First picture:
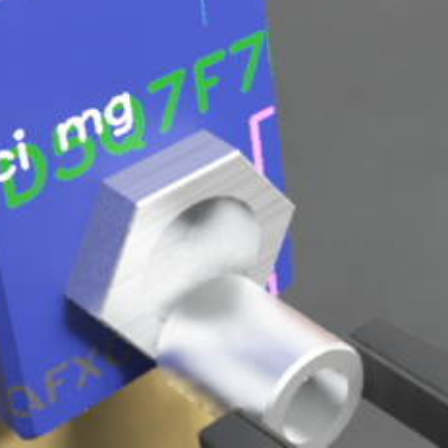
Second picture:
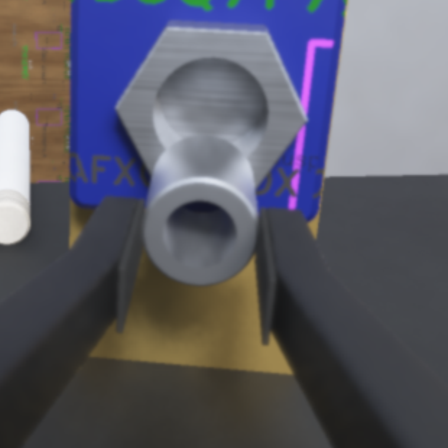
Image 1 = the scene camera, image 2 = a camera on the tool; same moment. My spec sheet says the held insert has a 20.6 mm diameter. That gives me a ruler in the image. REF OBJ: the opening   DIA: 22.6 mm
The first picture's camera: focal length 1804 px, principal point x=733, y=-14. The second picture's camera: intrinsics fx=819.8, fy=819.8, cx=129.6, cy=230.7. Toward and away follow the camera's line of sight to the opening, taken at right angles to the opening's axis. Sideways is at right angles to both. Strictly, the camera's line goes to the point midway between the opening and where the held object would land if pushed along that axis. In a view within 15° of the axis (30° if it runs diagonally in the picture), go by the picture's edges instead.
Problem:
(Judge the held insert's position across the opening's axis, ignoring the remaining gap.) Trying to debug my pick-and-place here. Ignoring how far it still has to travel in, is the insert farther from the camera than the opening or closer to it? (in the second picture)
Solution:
Farther
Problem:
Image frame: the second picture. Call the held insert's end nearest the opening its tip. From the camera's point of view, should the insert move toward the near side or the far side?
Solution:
Toward the near side.
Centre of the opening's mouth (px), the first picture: x=202, y=260
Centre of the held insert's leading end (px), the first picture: x=209, y=332
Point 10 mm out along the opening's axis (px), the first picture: x=241, y=287
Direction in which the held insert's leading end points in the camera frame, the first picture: [-0.78, -0.34, 0.52]
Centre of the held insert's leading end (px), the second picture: x=202, y=184
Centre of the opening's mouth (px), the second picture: x=210, y=115
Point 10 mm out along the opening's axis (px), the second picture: x=209, y=128
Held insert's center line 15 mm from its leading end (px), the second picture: x=201, y=211
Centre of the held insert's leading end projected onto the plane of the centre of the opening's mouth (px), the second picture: x=202, y=183
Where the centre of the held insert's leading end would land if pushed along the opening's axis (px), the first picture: x=208, y=331
